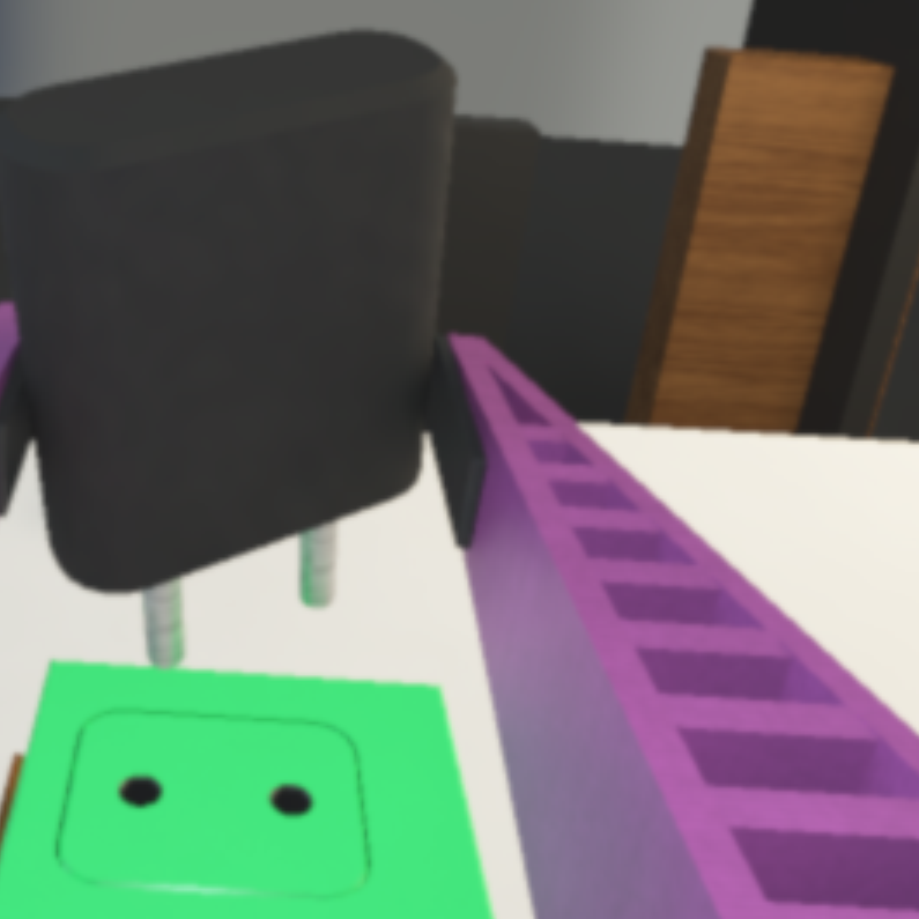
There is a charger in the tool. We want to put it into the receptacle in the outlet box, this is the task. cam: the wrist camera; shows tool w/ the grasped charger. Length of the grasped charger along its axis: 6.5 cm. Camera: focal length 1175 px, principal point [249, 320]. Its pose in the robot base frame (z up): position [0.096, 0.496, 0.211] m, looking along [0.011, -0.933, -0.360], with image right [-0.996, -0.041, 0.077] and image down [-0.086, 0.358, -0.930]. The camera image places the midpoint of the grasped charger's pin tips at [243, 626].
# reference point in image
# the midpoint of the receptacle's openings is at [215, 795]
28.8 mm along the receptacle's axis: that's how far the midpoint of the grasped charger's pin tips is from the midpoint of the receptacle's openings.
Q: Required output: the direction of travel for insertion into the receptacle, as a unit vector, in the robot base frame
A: [0.00, 0.00, -1.00]
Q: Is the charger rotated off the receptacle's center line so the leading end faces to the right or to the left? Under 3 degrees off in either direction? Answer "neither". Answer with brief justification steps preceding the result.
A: Leading end at [243, 626]
50 mm back along its center line: [236, 240]
If it were straight, that would be at [282, 200]
The difference has a component of 41.0 px to the left
At about 10.63 px/mm, that's 41.0 / 10.63 = 3.9 mm
Its upper end leans asin(3.9 / 50) = 4° that way, so its leading end points to the right
Final answer: right
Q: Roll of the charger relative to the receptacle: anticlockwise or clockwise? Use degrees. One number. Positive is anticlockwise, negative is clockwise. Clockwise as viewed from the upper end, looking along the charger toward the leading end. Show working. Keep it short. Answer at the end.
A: Across its leading end, its midline runs from [149, 663] to [332, 591]
Matched to the receptacle, that would run from [141, 626] to [346, 626]
So it's rolled about 27° anticlockwise
Final answer: 27
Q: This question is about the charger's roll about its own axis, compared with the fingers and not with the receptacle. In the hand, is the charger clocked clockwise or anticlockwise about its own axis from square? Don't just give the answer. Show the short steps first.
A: Across its leading end, its midline runs from [149, 663] to [332, 591]
Square in the fingers, that would run from [141, 625] to [346, 627]
So it's rolled about 28° anticlockwise
Final answer: anticlockwise
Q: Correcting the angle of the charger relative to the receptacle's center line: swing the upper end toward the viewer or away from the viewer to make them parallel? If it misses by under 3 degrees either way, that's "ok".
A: away
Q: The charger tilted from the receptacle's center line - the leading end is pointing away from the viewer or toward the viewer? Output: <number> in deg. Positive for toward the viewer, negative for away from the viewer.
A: -12
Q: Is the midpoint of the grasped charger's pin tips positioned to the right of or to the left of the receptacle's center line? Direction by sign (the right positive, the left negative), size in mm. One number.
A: 1.5
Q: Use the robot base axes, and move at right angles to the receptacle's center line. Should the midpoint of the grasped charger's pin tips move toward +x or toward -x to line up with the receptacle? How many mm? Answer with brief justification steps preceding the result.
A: Move to the right ≈ -1.5 mm, along [-1.00, 0.00, 0.00]
Move away from the viewer ≈ 4.4 mm, along [0.00, -1.00, 0.00]
x: -1.5 × -1.0 + 4.4 × 0.0 = 1.5 mm
Final answer: 1.5 mm +x
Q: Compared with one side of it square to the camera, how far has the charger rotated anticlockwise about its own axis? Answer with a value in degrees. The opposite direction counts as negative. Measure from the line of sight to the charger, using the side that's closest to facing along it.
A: 26
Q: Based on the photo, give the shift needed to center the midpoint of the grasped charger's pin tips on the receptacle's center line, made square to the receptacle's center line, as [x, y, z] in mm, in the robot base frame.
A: [1.5, -4.4, 0.0]
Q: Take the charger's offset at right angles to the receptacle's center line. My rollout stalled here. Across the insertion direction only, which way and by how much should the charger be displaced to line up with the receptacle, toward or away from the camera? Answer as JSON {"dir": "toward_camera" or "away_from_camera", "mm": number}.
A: {"dir": "away_from_camera", "mm": 4.4}
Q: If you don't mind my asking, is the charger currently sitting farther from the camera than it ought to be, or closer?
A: closer
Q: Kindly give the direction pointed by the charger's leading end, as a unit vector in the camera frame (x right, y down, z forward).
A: [0.01, 0.84, 0.54]
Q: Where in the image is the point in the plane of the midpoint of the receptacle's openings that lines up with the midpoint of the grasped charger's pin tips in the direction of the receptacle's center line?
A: [226, 823]
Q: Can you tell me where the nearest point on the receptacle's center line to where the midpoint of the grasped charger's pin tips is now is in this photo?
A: [232, 602]
